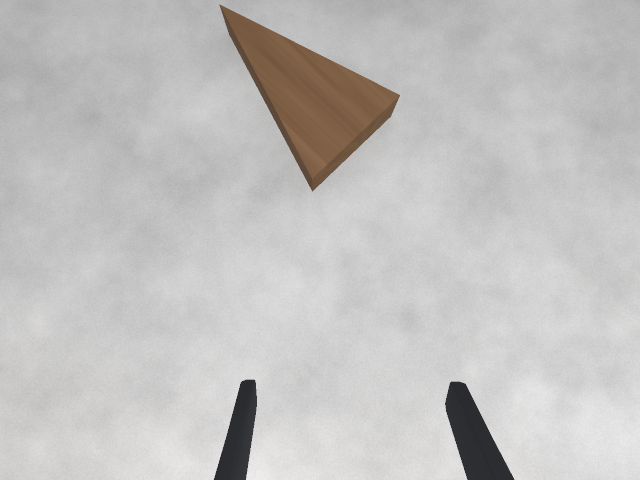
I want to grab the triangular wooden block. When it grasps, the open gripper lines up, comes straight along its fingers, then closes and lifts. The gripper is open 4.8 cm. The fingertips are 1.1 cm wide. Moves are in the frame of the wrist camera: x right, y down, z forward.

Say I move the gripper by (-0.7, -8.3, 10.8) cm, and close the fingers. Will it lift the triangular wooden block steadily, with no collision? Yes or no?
No
